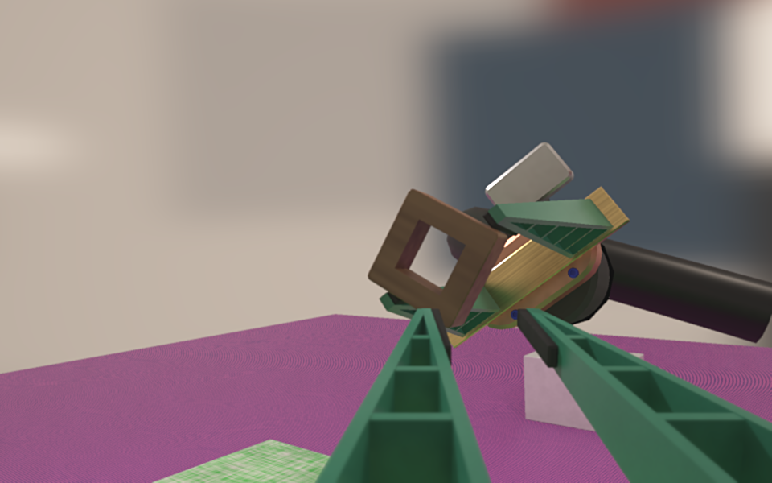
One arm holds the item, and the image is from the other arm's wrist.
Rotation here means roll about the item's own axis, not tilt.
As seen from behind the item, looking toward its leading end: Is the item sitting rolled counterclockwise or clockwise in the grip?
clockwise

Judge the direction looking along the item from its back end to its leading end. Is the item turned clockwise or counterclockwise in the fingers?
clockwise

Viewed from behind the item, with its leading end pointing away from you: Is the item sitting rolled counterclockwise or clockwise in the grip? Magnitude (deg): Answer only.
clockwise, 25°

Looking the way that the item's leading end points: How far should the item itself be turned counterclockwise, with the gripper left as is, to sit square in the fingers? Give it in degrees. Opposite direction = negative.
25
